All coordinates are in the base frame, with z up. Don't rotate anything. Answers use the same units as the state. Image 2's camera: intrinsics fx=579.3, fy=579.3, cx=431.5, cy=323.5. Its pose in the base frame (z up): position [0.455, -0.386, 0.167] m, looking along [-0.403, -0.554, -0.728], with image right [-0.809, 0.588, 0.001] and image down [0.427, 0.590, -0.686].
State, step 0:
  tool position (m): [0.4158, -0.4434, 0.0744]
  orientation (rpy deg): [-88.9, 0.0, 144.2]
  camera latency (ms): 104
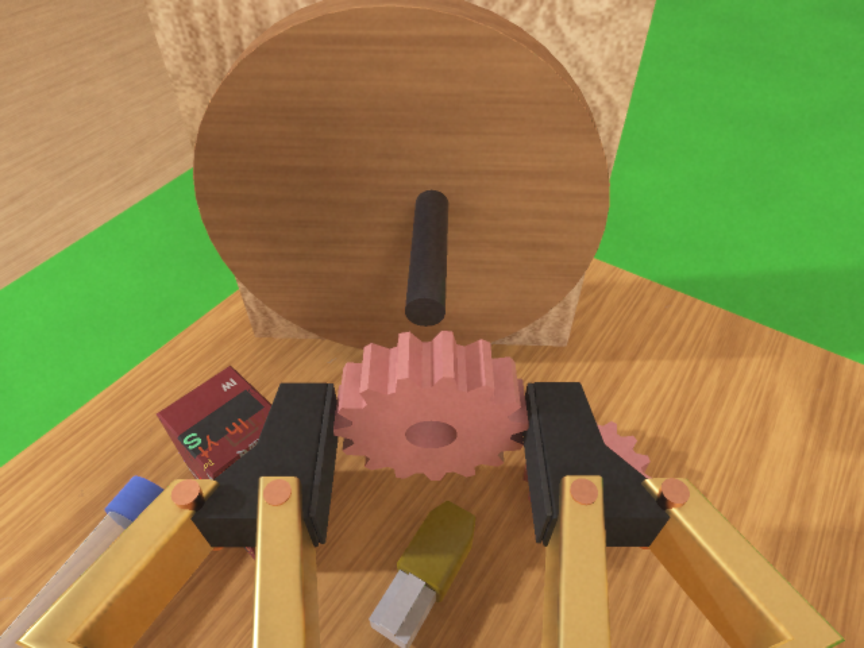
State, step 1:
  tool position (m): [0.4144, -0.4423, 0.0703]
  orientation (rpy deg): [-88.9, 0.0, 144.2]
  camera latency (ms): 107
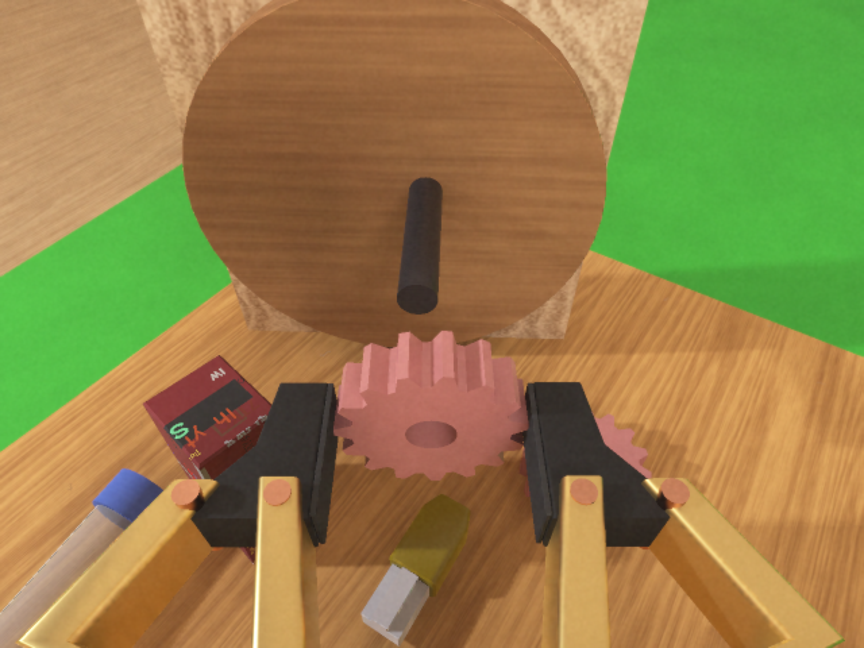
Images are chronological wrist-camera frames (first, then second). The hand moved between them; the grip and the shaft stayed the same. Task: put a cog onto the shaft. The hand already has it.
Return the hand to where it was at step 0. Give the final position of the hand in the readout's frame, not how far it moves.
[0.4158, -0.4434, 0.0744]
